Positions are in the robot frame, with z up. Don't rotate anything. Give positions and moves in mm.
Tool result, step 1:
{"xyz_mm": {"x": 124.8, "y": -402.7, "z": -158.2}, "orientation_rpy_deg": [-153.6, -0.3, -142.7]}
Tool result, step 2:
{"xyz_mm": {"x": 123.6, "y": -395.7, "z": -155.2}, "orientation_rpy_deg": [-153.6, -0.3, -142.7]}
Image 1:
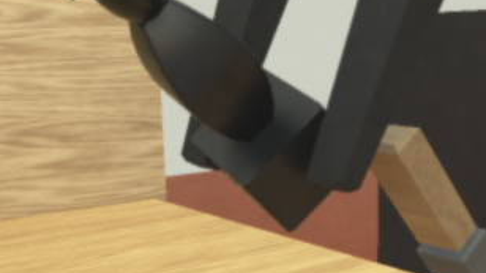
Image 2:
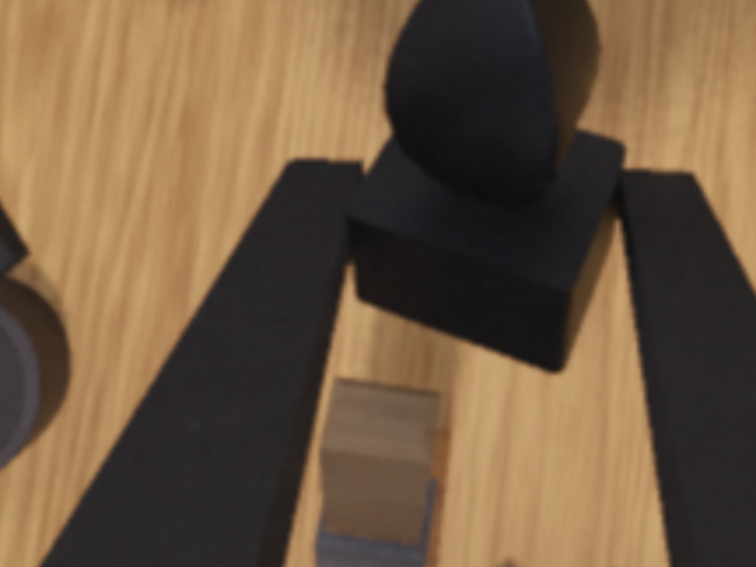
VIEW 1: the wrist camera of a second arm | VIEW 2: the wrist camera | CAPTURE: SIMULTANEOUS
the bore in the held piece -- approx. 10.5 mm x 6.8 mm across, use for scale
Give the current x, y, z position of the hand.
{"x": 123.6, "y": -395.7, "z": -155.2}
